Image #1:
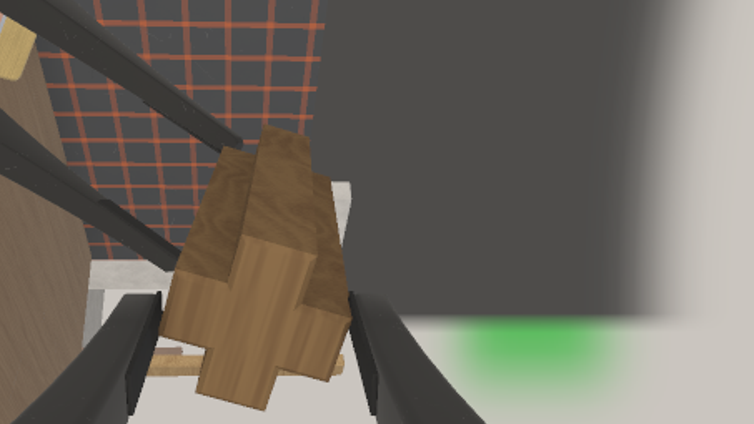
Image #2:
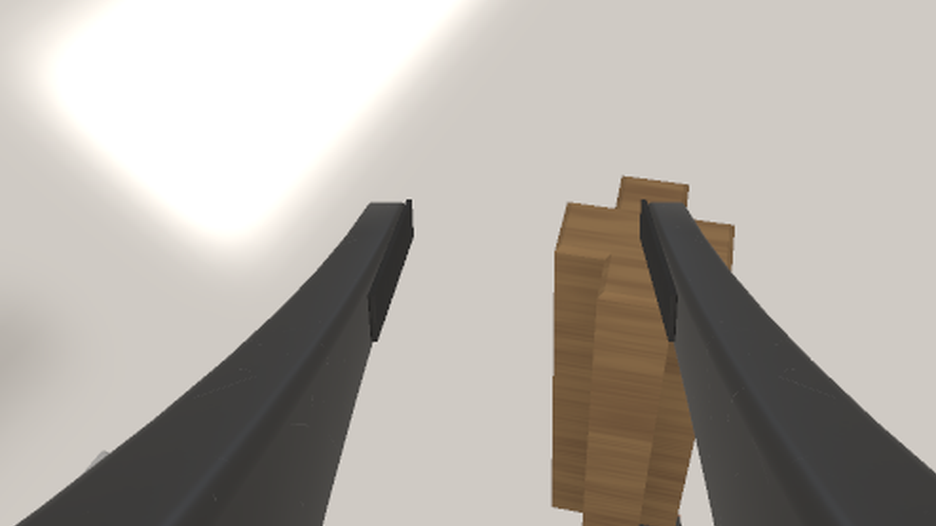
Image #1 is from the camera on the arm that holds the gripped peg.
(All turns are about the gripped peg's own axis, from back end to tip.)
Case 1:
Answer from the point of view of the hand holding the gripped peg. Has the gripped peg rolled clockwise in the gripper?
yes
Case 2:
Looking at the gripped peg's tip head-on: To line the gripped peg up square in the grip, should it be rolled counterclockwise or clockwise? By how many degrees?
clockwise, 16°
